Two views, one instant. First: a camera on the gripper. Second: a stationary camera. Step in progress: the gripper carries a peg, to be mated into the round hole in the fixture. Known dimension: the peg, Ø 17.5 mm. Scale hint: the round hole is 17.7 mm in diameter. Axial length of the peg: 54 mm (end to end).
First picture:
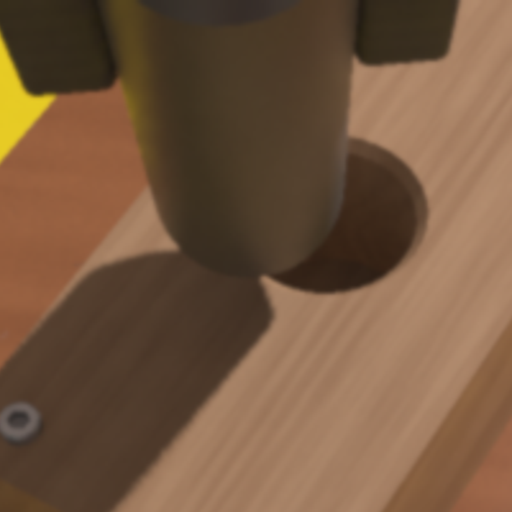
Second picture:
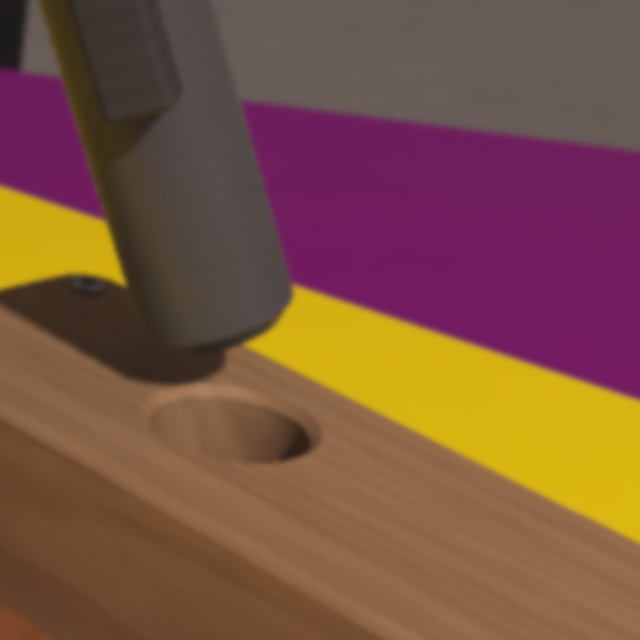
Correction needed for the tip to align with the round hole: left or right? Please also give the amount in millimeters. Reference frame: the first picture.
Right, 7.2 mm
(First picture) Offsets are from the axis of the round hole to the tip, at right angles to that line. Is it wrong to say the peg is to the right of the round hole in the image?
Yes
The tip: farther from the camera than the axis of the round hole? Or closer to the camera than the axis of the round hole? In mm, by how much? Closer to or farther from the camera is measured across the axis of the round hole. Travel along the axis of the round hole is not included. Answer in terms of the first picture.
Closer, 3.3 mm
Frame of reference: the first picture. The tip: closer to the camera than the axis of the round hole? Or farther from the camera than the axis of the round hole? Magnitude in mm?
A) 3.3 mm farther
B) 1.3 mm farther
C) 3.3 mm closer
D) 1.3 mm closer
C
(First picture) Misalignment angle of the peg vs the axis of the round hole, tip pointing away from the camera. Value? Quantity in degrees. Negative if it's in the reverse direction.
23.8
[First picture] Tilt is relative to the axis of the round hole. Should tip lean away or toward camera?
toward
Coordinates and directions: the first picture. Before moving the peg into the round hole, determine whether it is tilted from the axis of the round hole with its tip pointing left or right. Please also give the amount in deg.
Left, 0.7 degrees
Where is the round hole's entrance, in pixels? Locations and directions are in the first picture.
[326, 213]
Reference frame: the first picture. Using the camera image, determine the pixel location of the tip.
[248, 188]
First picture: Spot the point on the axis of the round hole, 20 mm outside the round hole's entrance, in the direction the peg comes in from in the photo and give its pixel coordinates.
[321, 46]
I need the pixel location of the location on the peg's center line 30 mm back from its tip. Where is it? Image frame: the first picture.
[234, 44]
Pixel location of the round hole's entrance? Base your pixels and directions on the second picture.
[231, 422]
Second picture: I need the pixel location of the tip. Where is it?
[222, 330]
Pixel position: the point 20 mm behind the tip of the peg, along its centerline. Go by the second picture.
[172, 159]
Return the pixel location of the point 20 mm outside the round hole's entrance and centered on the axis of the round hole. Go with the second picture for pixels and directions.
[257, 249]
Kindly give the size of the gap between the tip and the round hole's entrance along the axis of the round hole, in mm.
7.4 mm
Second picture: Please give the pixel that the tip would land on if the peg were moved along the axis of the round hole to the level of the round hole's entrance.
[213, 391]
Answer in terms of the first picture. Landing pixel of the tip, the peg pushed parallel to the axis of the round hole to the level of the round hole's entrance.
[253, 244]
